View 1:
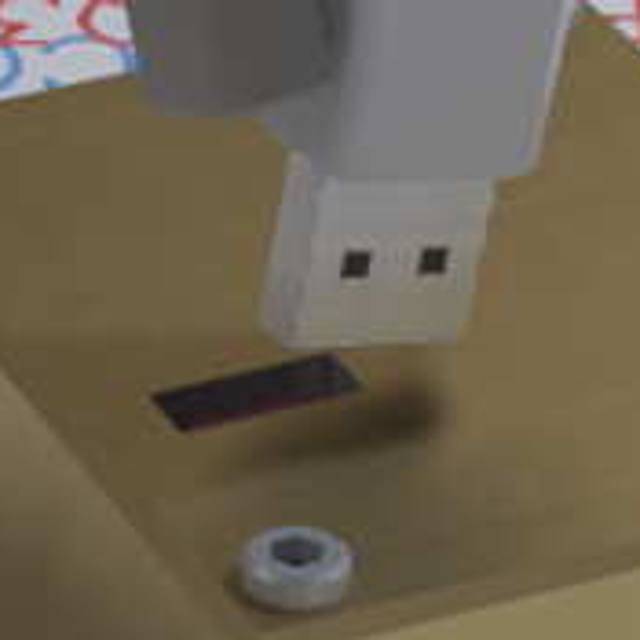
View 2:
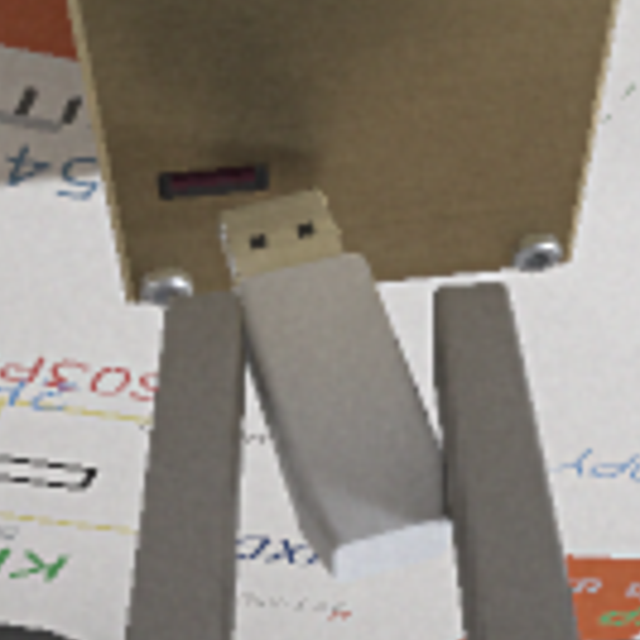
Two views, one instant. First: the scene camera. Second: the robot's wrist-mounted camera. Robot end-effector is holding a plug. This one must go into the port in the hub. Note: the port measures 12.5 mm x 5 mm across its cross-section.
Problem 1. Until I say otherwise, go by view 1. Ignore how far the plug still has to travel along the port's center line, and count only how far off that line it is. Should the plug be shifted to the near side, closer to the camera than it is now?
Yes

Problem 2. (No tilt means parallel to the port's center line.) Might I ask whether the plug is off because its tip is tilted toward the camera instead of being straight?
Yes

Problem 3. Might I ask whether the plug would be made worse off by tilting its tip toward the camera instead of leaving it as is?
Yes

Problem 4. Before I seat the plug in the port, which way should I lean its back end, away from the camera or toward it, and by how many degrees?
Toward the camera, by 8 degrees.

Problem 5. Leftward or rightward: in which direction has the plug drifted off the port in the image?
Rightward

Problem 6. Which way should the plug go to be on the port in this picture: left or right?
left

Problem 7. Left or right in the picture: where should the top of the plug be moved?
Left

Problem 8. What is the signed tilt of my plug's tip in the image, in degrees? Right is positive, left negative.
-8°

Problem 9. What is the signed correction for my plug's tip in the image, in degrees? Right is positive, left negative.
8°
